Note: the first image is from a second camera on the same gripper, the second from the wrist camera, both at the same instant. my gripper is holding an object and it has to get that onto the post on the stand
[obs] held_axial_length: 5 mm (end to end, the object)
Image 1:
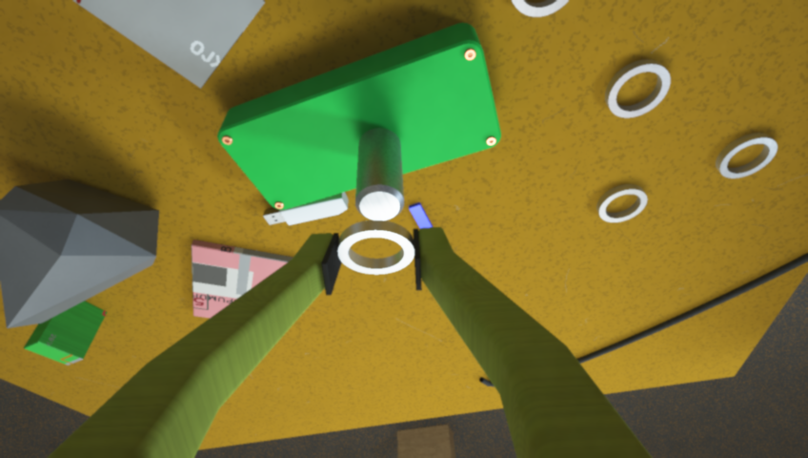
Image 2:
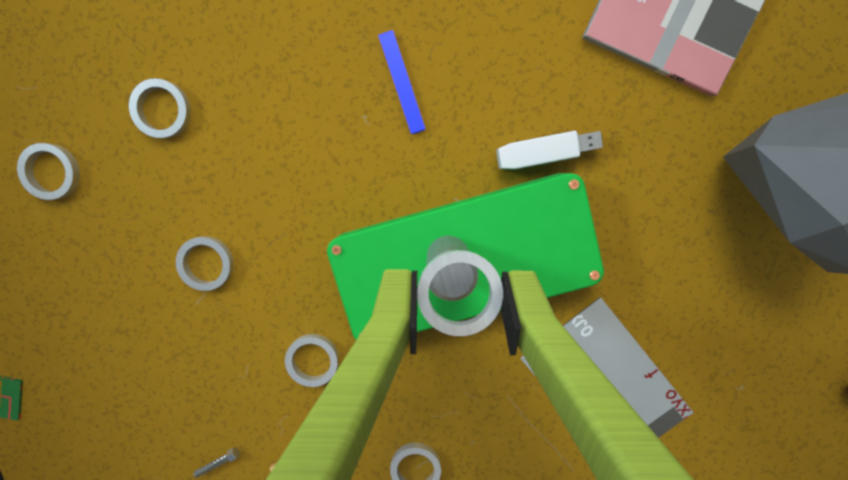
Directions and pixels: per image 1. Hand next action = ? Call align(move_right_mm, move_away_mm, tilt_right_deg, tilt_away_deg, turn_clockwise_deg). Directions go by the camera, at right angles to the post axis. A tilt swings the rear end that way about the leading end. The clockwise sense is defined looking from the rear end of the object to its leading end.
align(1.2, 0.1, 0, -5, 0)
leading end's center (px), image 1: [376, 242]
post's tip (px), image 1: [379, 206]
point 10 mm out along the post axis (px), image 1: [379, 224]
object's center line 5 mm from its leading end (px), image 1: [376, 253]
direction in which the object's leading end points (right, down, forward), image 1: [-0.03, -0.79, 0.61]
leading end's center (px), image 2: [458, 291]
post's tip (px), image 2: [452, 277]
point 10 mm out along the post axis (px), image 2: [453, 283]
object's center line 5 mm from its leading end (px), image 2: [460, 293]
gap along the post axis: 20 mm
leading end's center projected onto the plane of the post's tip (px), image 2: [455, 277]
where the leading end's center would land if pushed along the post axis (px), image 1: [376, 206]
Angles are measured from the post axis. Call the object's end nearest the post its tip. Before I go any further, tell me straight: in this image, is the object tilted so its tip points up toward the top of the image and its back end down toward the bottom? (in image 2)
No
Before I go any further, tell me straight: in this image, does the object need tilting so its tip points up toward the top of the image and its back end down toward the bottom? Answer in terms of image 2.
Yes
